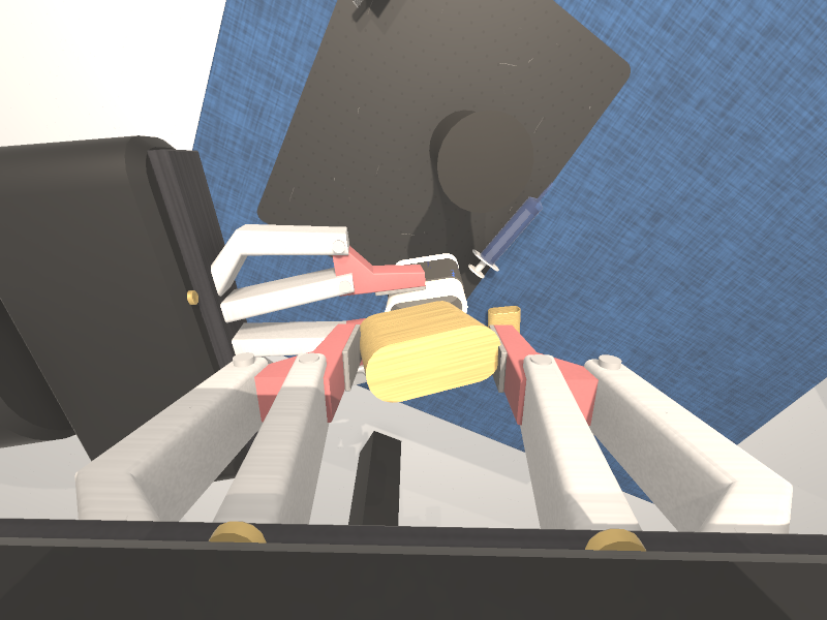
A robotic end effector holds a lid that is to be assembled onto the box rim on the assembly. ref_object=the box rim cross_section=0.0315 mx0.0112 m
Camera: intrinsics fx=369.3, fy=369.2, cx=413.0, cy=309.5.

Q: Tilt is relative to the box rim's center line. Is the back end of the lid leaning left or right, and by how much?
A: Right, 13.3°
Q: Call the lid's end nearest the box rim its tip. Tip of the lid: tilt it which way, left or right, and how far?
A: 13.3° to the right
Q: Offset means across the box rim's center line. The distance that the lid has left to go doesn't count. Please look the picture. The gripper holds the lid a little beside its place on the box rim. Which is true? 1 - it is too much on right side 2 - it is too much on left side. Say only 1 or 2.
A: 2
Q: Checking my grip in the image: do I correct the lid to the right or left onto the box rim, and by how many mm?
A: Right, 5.5 mm
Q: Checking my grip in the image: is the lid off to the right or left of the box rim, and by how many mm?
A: Left, 5.5 mm
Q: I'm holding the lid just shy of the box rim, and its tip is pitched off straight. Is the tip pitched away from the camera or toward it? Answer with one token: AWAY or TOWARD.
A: AWAY
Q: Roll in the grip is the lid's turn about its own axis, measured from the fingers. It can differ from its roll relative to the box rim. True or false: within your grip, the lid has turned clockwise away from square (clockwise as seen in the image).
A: False
